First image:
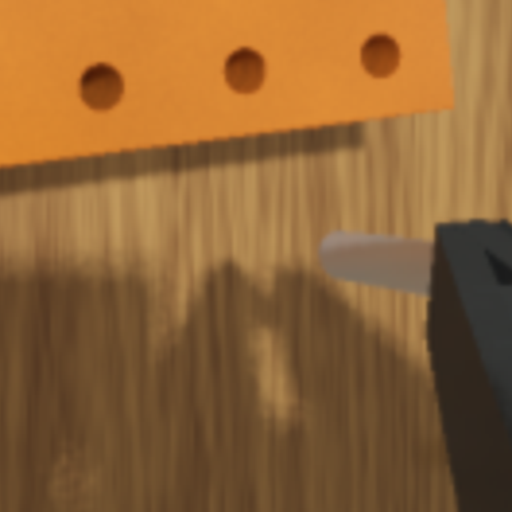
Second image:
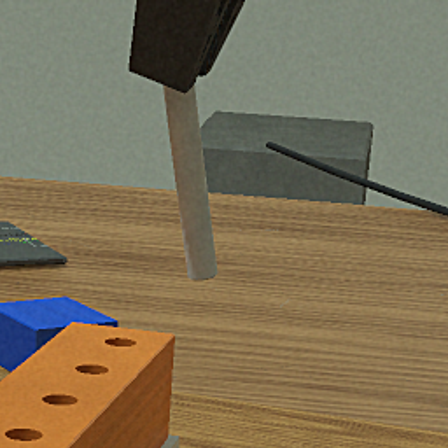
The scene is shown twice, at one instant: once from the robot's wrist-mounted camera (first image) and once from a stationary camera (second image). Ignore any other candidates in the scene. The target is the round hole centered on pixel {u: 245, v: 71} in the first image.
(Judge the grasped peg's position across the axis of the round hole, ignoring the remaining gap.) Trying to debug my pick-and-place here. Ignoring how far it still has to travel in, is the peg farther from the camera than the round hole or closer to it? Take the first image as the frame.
Farther
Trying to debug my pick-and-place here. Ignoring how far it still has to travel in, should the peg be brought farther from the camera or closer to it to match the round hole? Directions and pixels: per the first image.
Closer
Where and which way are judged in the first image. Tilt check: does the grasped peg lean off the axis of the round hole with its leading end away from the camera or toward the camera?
away
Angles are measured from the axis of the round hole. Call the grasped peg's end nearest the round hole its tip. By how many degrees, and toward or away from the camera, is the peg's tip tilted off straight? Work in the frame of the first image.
10 degrees, away from the camera.
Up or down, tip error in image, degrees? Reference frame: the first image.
Down 7°
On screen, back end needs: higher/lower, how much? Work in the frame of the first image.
Lower, 7°
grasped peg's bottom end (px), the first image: (339, 255)
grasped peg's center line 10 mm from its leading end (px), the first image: (380, 261)
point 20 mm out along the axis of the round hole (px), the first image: (328, 82)
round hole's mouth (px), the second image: (92, 369)
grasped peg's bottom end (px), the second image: (203, 276)
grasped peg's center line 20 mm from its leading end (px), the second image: (189, 168)
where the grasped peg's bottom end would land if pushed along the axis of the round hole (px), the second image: (195, 383)
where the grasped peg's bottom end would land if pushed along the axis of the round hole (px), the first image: (254, 221)
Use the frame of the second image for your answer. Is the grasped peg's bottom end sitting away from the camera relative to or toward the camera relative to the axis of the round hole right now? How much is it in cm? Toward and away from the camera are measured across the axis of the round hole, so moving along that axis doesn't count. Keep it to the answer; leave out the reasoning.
toward, 0.5 cm
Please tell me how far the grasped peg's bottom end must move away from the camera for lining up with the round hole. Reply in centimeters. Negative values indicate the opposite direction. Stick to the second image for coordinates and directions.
0.5
